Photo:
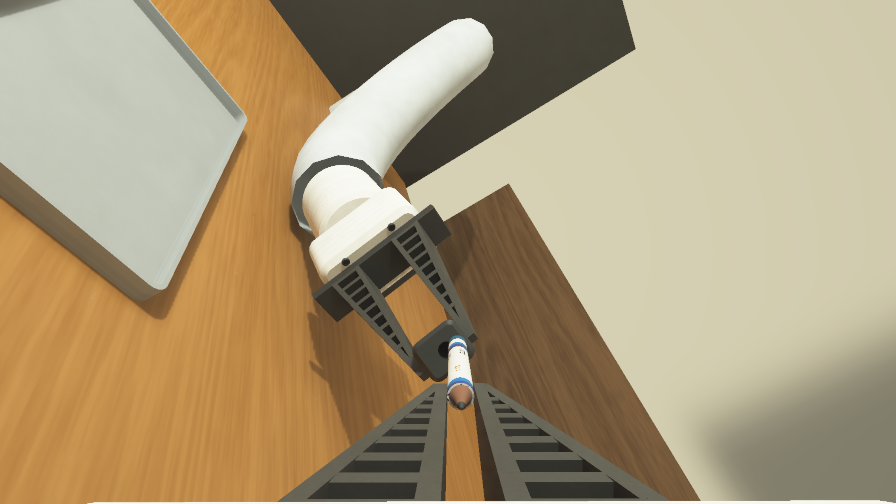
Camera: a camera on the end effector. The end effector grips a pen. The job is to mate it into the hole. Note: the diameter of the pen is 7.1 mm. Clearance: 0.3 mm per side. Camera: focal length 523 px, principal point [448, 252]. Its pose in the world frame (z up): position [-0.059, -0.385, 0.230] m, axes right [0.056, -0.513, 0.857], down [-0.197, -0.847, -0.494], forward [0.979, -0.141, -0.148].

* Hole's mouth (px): [446, 350]
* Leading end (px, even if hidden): [457, 343]
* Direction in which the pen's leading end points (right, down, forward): [0.01, 0.00, 1.00]
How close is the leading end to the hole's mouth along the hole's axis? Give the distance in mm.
Hard to tell when looking along the axis: roughly 1 to 26 mm. A side view would settle it.
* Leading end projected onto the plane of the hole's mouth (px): [456, 341]
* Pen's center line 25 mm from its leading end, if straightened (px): [458, 346]
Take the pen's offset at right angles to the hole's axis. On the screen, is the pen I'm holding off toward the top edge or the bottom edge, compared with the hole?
top
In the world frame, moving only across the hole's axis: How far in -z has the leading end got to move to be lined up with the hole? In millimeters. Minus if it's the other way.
5.6
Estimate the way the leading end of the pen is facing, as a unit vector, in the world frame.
[0.98, -0.14, -0.14]
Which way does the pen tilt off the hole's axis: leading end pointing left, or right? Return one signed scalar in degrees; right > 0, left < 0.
0
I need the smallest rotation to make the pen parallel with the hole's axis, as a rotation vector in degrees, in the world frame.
[0, 4, -6]
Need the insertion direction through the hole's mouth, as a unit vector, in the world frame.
[0.95, -0.25, -0.21]
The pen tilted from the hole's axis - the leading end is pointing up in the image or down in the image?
Up
